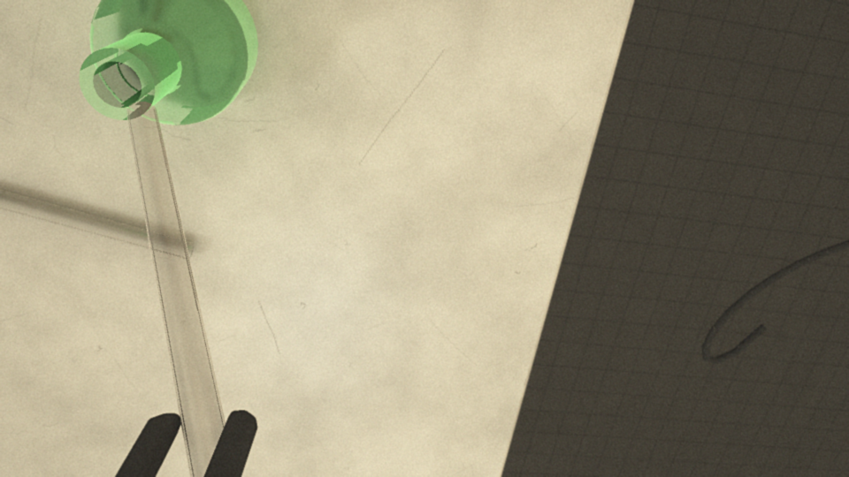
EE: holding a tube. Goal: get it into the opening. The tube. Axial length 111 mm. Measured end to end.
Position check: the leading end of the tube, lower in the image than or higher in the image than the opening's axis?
Lower
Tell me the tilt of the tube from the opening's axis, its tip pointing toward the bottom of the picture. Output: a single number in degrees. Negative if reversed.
-25
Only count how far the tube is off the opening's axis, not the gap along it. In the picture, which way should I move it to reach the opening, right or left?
left
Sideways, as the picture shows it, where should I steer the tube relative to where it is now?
Further left
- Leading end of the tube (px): (142, 113)
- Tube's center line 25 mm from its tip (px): (154, 175)
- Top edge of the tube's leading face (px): (139, 101)
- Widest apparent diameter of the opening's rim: 51 px
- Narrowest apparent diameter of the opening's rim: 43 px
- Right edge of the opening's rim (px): (141, 84)
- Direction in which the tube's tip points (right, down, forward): [-0.37, -0.73, 0.57]
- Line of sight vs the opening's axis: 22 degrees
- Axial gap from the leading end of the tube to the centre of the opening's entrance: 4.7 mm
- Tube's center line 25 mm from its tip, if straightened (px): (111, 139)
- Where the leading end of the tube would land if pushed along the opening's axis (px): (146, 109)
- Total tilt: 30 degrees
